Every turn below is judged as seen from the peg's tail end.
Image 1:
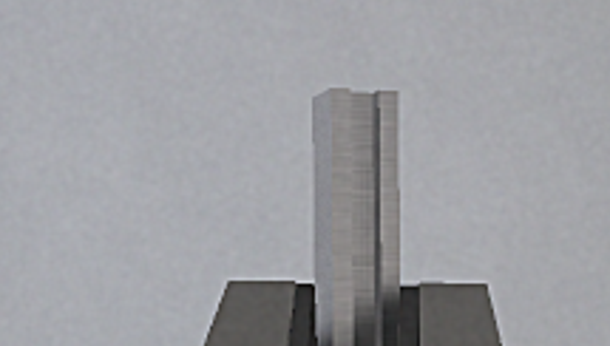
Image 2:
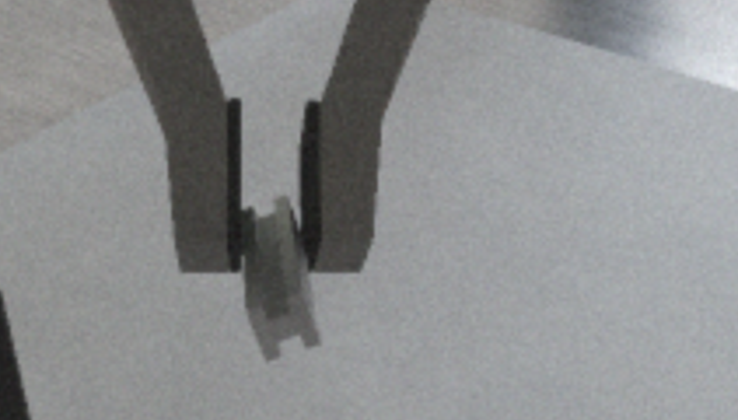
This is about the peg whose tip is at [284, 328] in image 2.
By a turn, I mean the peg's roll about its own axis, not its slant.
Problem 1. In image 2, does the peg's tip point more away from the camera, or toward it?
toward

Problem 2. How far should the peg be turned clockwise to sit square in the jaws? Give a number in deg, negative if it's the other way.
-20

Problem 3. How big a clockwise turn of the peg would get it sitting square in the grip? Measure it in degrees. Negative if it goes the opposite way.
-20
